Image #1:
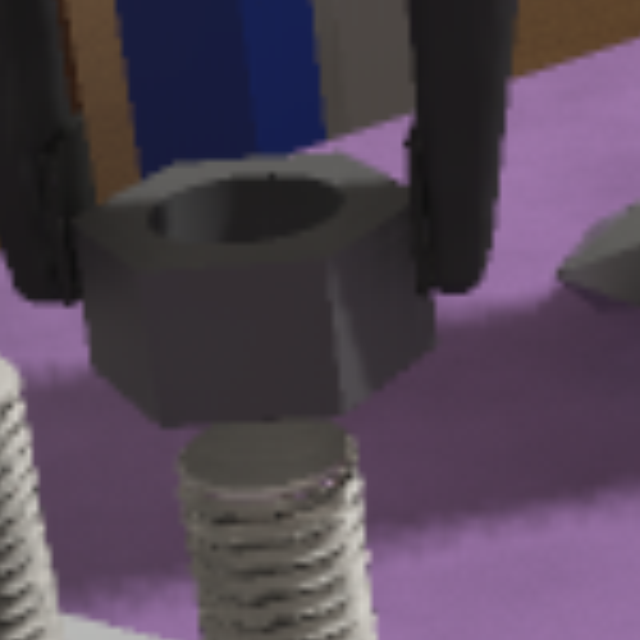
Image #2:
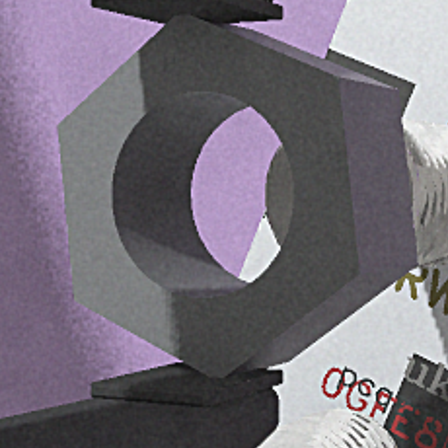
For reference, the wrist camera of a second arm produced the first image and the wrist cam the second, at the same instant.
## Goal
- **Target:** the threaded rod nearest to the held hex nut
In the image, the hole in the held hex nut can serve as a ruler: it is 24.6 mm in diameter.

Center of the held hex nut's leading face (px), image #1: (263, 358)
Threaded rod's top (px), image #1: (264, 449)
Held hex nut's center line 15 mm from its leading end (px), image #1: (250, 248)
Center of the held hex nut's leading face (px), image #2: (272, 194)
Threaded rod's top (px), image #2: (337, 194)
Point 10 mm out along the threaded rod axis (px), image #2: (309, 194)
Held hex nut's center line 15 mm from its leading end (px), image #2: (220, 194)
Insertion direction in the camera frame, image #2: [0.46, 0.00, 0.89]
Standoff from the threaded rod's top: 0.0103 m
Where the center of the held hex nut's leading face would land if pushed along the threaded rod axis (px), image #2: (302, 194)
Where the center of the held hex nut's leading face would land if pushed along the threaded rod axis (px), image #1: (272, 430)
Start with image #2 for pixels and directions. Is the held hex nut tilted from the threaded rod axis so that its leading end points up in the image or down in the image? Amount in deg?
0.1° down
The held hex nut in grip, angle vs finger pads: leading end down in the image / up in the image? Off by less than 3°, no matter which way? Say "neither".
neither
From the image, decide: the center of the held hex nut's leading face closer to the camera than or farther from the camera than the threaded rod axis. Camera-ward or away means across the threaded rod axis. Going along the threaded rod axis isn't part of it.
Farther
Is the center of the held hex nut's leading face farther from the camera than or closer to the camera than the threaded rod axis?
Farther
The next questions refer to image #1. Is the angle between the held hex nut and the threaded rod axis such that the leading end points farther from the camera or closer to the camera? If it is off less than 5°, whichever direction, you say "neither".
neither
